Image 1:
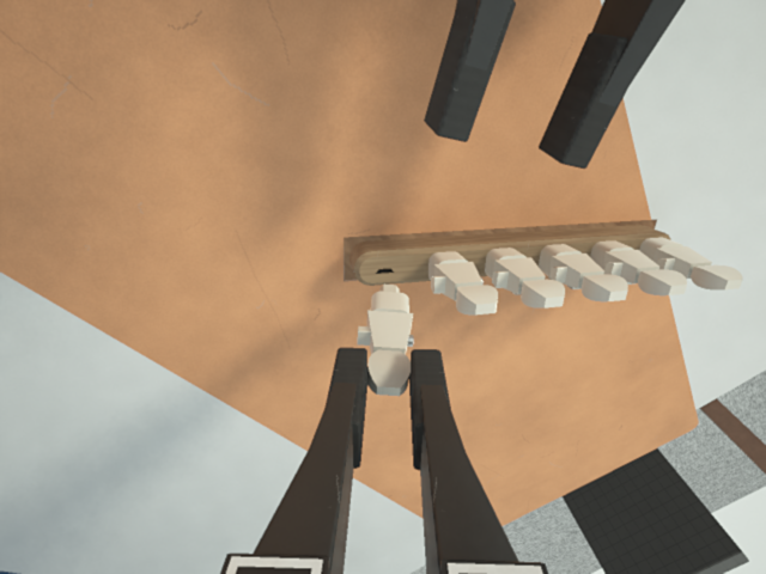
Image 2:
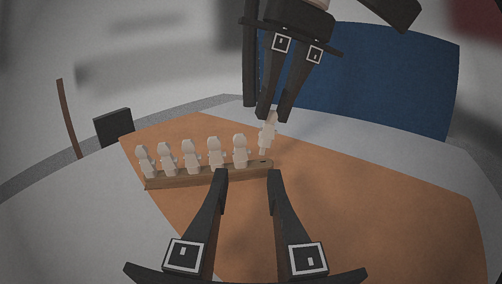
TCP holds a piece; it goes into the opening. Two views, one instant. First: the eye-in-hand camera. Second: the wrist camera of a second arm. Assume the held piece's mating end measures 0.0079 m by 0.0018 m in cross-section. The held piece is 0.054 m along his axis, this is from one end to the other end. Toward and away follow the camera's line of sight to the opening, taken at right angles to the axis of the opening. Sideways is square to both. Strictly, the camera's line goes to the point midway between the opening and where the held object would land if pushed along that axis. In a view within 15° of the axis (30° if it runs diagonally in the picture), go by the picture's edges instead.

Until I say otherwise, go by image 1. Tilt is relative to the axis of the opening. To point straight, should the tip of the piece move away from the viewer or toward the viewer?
away

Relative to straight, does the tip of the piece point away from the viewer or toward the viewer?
toward

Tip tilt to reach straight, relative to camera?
6.3° away from the camera.

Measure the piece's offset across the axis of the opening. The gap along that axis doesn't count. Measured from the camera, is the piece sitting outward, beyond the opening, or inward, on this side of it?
Outward

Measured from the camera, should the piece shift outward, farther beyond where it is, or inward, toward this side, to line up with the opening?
Inward

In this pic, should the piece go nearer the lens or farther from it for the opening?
Nearer

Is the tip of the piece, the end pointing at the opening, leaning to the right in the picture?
Yes
